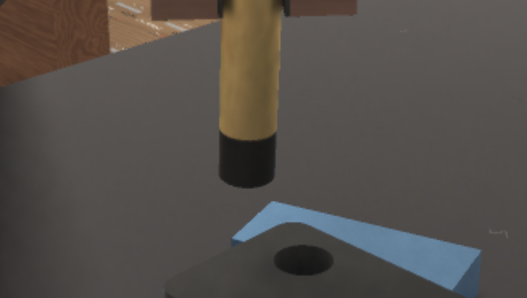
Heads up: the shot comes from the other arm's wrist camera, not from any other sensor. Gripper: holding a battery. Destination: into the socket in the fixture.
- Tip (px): (246, 176)
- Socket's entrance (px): (303, 260)
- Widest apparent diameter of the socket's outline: 61 px
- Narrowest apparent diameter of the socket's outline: 30 px
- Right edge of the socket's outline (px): (333, 260)
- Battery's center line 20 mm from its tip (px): (249, 78)
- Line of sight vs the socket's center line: 60 degrees
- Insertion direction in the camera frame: [0.02, 0.89, 0.45]
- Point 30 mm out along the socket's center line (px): (305, 117)
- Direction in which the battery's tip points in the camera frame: [-0.02, 0.87, 0.49]
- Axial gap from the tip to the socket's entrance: 17.9 mm
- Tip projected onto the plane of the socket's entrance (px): (247, 258)
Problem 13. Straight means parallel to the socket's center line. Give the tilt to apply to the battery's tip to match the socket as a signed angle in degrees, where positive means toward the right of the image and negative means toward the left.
+2°
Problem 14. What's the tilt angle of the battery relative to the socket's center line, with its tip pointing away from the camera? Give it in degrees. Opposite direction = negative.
2
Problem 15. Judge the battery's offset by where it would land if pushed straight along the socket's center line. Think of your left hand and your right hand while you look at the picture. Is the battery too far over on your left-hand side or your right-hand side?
It's too far over on the left-hand side.
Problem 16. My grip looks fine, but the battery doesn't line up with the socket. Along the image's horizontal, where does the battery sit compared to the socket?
To the left of it.
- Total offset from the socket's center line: 10.8 mm
